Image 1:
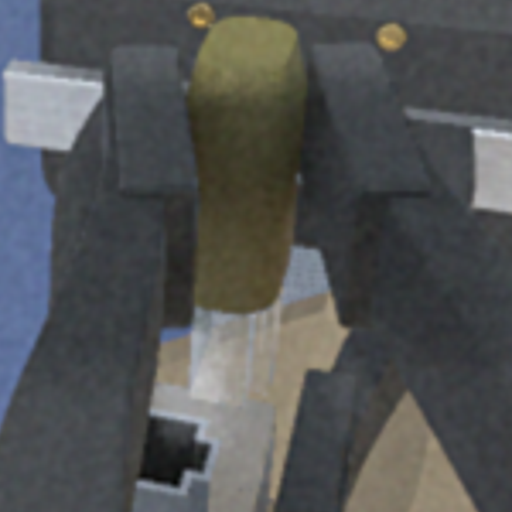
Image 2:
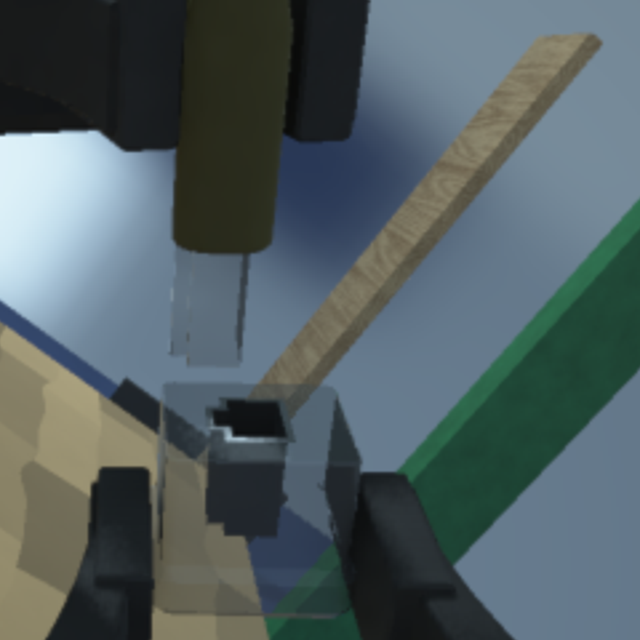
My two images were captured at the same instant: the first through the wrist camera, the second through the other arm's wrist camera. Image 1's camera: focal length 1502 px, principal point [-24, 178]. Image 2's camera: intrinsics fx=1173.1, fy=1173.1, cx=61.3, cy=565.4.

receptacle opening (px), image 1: [161, 450]
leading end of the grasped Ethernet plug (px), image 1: [226, 373]
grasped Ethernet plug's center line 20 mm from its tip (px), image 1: [235, 237]
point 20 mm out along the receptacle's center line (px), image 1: [166, 322]
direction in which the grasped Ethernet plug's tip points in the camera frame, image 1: [0.04, 0.85, 0.53]
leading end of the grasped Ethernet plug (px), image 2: [212, 351]
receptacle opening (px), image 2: [255, 419]
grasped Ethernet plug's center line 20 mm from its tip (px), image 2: [223, 194]
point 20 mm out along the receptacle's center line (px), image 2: [269, 276]
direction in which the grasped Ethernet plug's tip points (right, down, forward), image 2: [0.00, 0.85, 0.52]
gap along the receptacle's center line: 11.1 mm
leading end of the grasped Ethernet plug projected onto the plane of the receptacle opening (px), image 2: [206, 429]
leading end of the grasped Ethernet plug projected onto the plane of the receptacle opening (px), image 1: [222, 442]
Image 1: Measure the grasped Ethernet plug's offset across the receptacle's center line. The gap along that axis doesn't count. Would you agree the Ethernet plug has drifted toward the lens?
No
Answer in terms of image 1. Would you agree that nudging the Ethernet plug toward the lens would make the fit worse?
No
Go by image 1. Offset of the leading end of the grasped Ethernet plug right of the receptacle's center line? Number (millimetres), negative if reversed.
+7.4
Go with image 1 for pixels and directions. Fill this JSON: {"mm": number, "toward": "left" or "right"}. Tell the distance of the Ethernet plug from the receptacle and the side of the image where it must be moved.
{"mm": 7.4, "toward": "left"}
